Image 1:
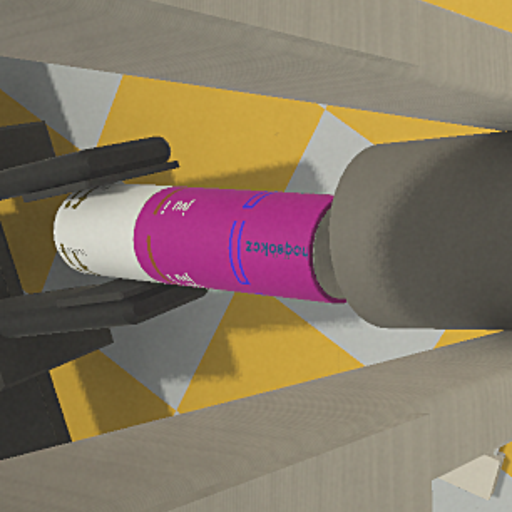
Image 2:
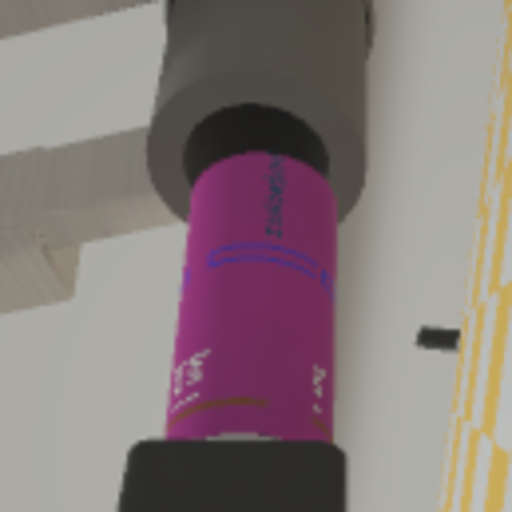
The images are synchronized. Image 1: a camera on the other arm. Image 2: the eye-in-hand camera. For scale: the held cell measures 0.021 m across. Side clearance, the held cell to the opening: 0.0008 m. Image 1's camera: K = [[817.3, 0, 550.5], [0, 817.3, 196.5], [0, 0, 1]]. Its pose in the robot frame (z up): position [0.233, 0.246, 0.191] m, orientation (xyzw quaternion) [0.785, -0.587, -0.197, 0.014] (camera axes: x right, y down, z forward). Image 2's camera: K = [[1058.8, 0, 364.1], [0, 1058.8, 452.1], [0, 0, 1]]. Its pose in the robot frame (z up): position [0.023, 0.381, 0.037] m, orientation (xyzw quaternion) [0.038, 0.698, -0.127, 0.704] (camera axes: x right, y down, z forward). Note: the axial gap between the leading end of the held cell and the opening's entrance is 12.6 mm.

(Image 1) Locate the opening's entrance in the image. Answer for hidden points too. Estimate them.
(390,235)

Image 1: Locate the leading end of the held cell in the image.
(346,249)

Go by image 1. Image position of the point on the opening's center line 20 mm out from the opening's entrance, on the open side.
(306,238)

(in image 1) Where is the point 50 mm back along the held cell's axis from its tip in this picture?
(160,233)

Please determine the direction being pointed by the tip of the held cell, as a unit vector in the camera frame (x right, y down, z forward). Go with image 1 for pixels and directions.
[0.91, 0.04, -0.41]

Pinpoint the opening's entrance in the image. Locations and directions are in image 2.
(256,167)

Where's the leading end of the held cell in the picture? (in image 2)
(264,206)

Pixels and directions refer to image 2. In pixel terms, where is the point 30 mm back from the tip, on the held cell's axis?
(253,376)

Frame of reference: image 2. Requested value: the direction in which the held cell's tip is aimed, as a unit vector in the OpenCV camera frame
[0.00, -0.86, 0.52]

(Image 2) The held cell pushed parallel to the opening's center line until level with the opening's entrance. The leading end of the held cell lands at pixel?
(269,151)

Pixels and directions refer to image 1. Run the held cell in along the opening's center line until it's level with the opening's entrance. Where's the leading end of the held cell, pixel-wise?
(400,247)

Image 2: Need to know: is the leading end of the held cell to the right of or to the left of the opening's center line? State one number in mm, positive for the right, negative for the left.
1.7

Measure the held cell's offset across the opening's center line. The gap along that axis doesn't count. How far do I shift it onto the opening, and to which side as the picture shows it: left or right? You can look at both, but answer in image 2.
1.7 mm to the left

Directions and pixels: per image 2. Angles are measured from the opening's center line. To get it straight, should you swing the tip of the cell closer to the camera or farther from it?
farther

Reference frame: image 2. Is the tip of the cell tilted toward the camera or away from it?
toward

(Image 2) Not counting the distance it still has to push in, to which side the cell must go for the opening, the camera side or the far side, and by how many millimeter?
To the far side, 3.2 mm.

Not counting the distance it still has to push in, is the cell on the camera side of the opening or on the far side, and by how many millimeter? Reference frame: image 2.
On the camera side, 3.2 mm.
